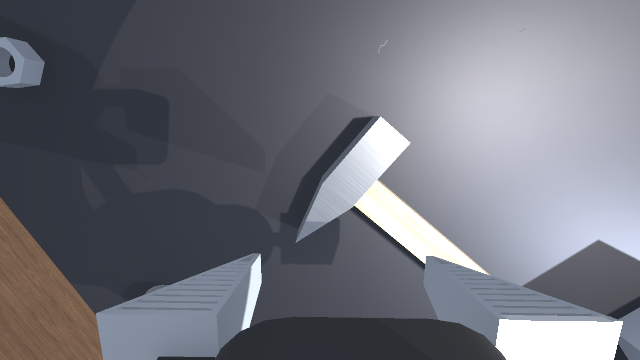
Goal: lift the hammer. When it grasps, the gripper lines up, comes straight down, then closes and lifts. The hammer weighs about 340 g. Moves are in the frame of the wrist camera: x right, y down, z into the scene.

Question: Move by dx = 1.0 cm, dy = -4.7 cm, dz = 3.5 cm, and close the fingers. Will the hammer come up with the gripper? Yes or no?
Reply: No

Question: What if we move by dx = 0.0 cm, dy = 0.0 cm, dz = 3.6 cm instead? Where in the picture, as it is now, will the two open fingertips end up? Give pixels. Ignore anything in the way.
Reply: [272, 250] and [403, 252]

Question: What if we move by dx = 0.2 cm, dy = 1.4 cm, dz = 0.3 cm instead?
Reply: [266, 295] and [426, 297]

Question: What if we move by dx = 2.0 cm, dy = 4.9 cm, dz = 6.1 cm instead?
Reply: [308, 314] and [423, 316]
